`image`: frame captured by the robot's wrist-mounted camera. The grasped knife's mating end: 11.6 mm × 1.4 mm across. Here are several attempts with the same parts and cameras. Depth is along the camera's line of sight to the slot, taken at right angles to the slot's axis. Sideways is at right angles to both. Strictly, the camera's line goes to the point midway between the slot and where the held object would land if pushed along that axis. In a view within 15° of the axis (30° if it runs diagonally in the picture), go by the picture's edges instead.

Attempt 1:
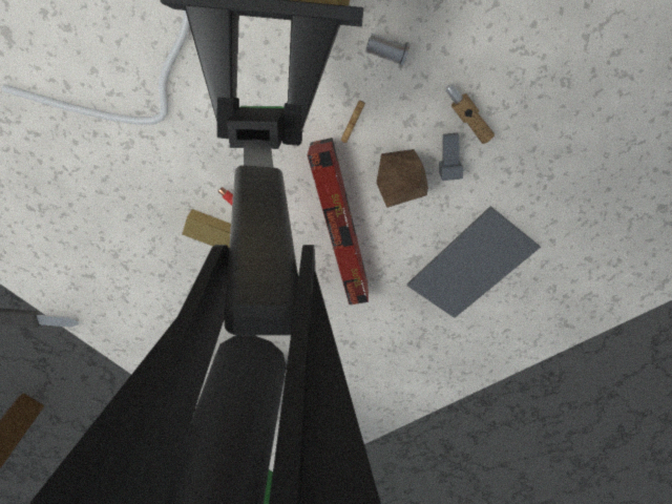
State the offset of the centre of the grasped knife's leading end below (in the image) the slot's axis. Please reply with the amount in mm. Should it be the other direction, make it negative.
1.7

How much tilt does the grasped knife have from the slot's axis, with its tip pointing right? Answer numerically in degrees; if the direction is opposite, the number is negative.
-11

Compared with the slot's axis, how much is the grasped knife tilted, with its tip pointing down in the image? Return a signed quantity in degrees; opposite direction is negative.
-2
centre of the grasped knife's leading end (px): [257, 140]

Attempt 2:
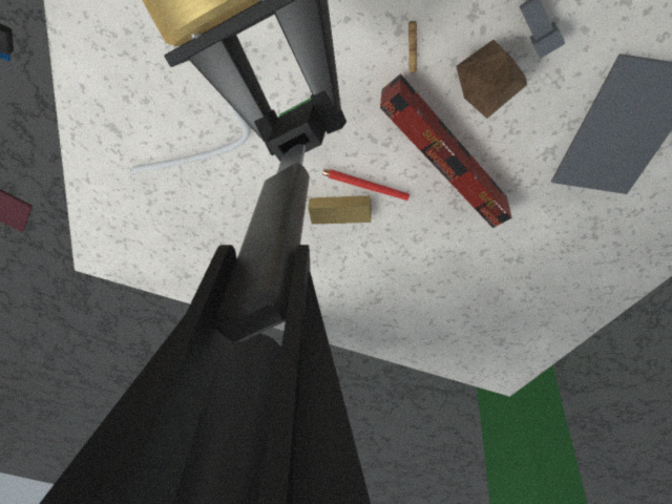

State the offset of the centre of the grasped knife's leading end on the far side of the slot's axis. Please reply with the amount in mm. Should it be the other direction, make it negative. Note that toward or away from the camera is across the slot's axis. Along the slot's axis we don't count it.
0.7

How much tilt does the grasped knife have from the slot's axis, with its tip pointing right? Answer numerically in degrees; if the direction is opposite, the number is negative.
-2

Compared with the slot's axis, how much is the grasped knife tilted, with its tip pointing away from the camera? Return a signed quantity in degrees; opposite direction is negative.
14
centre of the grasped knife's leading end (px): [295, 146]

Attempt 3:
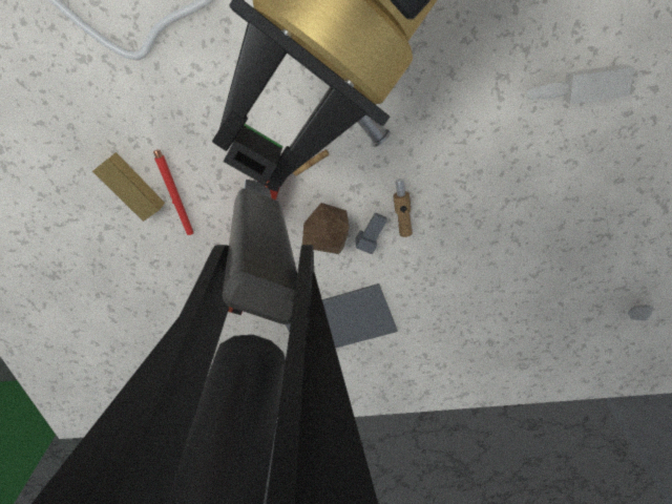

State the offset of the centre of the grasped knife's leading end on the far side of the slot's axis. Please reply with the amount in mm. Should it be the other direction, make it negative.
4.1

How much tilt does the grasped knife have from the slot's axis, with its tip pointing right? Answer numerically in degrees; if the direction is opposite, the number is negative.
-4

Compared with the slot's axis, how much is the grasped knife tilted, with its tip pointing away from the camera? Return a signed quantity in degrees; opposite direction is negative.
13
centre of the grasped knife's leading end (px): [257, 182]

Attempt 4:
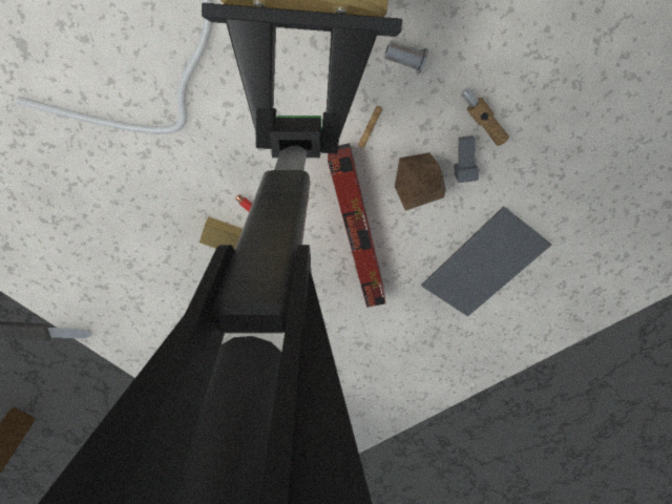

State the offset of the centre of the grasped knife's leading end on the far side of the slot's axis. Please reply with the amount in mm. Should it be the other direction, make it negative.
0.0

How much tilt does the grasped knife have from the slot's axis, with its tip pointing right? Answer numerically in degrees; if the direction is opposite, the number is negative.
0

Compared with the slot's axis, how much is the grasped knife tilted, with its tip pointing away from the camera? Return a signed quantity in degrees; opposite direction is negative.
0
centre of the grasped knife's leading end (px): [295, 146]

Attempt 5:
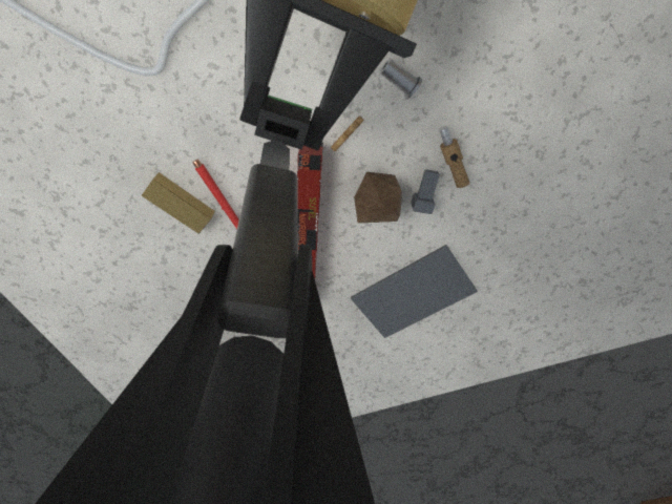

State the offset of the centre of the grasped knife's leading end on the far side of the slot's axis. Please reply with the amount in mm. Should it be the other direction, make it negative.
5.0

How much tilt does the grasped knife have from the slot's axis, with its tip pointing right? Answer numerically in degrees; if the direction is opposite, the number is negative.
-4
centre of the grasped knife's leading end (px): [277, 141]

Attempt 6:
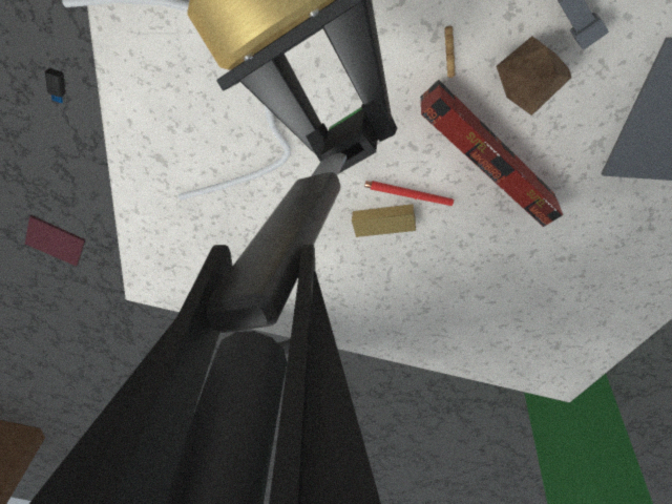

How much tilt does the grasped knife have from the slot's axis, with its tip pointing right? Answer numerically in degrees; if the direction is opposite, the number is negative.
6

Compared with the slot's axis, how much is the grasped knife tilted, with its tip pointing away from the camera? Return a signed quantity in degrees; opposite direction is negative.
12
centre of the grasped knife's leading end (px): [337, 154]
